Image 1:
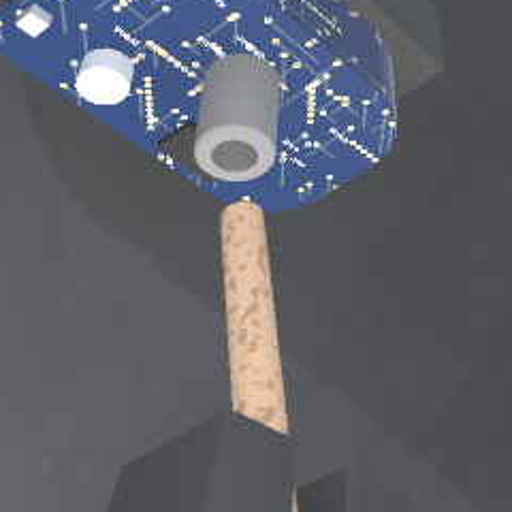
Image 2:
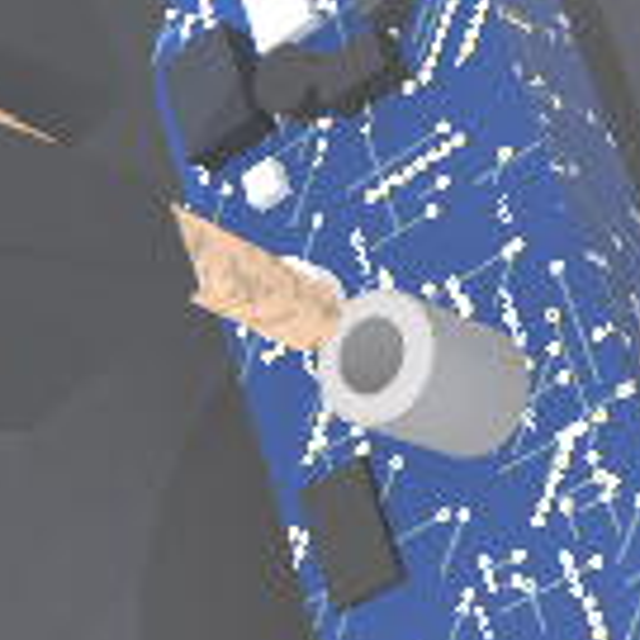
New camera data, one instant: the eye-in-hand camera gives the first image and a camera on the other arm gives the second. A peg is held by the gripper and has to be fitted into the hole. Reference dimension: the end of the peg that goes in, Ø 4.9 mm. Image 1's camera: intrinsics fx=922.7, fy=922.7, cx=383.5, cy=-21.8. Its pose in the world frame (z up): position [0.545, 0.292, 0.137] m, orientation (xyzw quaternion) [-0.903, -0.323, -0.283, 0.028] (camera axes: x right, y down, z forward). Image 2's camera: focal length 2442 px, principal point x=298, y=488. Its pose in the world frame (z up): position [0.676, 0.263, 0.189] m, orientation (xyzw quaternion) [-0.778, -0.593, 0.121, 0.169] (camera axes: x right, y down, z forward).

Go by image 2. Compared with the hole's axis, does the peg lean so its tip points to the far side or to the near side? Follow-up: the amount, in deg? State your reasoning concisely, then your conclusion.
Tip at x=308, y=315
10 mm back along its center line: x=234, y=278
If it were straight, that would be at x=215, y=281
The difference has a component of 16.0 px to the near side
At about 11.8 px/mm, that's 16.0 / 11.8 = 1.4 mm
Its tail end leans asin(1.4 / 10) = 8° that way, so its tip points to the far side
Answer: far side, 8°
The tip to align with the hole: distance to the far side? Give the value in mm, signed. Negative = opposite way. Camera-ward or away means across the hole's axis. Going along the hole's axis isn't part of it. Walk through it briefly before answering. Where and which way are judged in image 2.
Image 2: tip at x=308, y=315, hole at x=371, y=355
Image 1: tip at x=241, y=216, hole at x=234, y=156
Let g be the gap along the axis, d the offset away from image 2's camera, and s the offset downward in image 2
s ≈ -1.1 mm
In image 2 it looks 4.9 mm out along the axis: 0.61 g + 0.79 d = 4.9
In image 1 it looks 1.5 mm across the axis (right is positive): -1.0 d + 0.07 s = 1.5
Solving: g = 10.1 mm, d = -1.6 mm
Answer: +1.6
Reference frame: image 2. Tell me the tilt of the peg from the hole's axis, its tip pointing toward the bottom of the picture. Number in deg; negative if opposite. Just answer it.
+3
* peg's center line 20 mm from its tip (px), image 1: x=256, y=375
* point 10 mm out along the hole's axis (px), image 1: x=227, y=222
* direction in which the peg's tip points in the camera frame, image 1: [-0.19, -0.56, 0.81]
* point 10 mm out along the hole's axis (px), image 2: x=285, y=324
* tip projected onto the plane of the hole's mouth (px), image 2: x=393, y=347
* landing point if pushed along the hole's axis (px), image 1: x=247, y=150
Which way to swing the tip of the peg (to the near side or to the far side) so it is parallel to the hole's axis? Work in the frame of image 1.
near side
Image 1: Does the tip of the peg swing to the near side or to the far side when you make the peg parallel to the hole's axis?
near side
